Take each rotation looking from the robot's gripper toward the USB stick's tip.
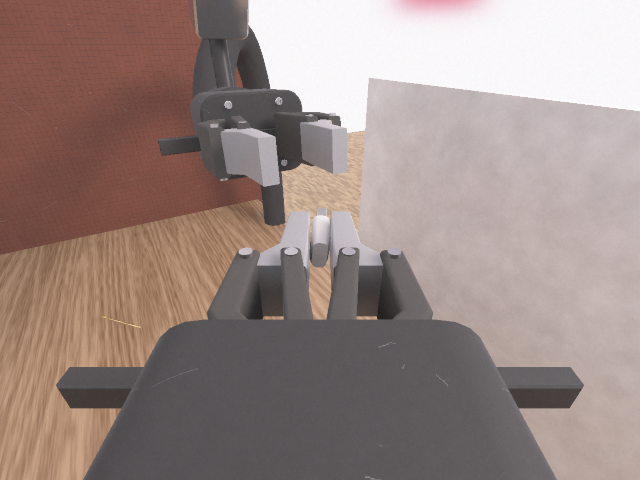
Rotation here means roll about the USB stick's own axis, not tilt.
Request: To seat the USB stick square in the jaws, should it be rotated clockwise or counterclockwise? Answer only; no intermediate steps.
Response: counterclockwise
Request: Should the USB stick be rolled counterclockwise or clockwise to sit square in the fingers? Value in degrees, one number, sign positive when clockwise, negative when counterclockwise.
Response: -6
